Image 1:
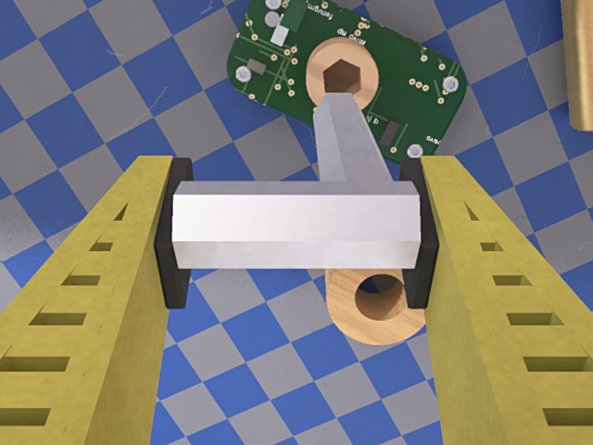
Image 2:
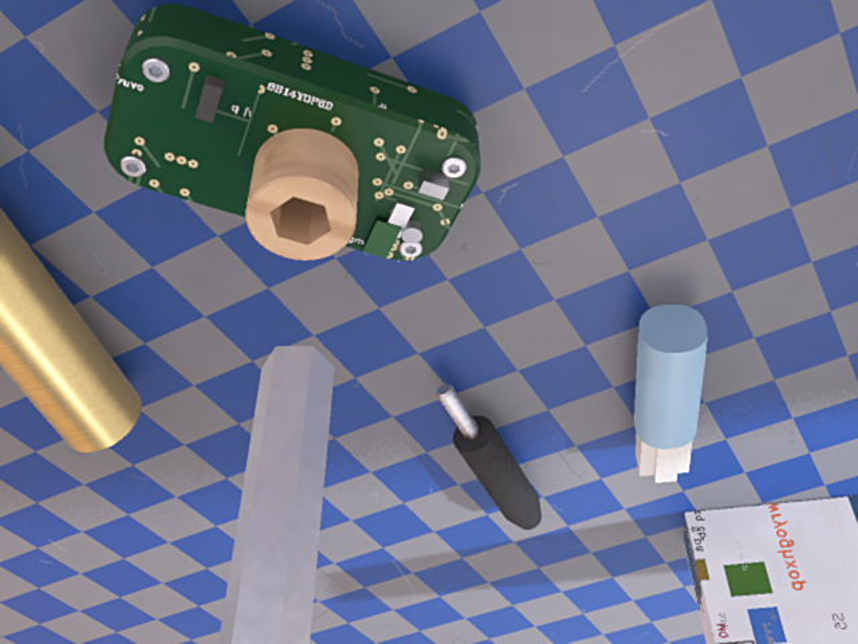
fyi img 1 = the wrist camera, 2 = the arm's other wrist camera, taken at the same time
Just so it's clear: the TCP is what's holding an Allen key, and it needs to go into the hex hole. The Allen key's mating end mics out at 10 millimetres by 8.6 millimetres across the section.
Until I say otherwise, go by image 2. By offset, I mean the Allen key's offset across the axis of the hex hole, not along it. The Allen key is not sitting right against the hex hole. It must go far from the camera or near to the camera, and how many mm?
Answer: Far from the camera, by 1.9 mm.

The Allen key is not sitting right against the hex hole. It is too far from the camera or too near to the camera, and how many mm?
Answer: Too near to the camera, by 1.9 mm.

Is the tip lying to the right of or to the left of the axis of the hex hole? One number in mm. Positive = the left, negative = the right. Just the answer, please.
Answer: -1.9

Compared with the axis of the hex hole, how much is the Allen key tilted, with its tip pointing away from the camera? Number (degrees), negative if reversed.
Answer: -1
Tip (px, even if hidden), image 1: (337, 114)
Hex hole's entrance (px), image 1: (342, 80)
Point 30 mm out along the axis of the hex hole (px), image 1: (349, 105)
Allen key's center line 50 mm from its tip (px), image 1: (360, 193)
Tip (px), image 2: (298, 364)
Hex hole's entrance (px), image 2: (300, 221)
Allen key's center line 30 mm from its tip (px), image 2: (274, 560)
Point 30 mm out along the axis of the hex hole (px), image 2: (284, 361)
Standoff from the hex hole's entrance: 31.8 mm
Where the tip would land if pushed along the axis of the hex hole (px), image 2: (313, 213)
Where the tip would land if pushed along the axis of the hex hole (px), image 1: (332, 86)

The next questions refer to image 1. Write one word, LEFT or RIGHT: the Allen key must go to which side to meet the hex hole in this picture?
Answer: RIGHT

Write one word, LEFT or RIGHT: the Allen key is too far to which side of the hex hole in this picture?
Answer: LEFT

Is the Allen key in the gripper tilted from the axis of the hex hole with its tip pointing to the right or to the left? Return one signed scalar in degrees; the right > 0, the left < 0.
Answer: -1
